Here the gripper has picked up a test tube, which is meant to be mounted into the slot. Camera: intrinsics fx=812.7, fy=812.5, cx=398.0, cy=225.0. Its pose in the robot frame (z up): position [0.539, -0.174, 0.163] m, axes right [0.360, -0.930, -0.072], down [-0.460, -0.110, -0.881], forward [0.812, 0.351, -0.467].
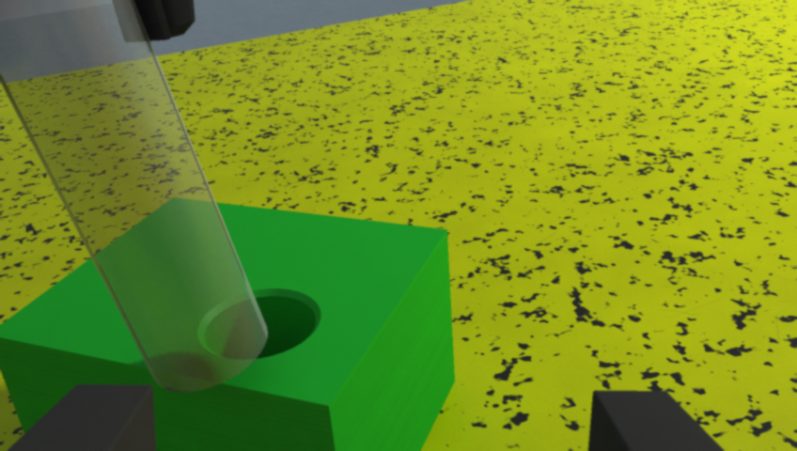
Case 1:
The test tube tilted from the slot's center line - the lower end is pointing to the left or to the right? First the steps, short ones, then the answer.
Lower end at (211, 353)
50 mm back along its center line: (115, 143)
If it were straight, that would be at (162, 132)
The difference has a component of 48.7 px to the left
At about 5.72 px/mm, that's 48.7 / 5.72 = 8.5 mm
Its rear end leans asin(8.5 / 50) = 10° that way, so its lower end points to the right
Answer: Right
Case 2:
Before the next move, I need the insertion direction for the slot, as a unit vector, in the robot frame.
[0.00, 0.00, -1.00]
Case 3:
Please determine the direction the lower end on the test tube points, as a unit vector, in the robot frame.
[0.10, -0.14, -0.99]
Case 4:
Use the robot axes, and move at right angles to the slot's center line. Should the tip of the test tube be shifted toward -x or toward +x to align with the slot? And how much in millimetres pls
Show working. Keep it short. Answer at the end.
Move to the right ≈ 11.5 mm, along [0.61, -0.79, 0.00]
Move away from the viewer ≈ 15.3 mm, along [0.79, 0.61, 0.00]
x: 11.5 × 0.61 + 15.3 × 0.79 = 19.1 mm
Answer: +x, 19.1 mm
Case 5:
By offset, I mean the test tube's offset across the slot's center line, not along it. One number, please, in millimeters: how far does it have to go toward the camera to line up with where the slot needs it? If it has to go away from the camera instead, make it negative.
-15.3 mm
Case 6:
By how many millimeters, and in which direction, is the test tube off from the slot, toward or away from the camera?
15.3 mm toward the camera
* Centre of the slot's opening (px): (259, 321)
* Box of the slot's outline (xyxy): [203, 291, 315, 355]
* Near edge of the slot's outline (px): (267, 353)
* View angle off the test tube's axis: 56°
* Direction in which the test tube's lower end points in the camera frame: [0.23, 0.84, 0.50]
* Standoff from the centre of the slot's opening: 4.8 mm
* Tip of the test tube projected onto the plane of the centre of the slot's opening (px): (215, 371)
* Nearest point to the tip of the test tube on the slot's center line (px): (256, 304)
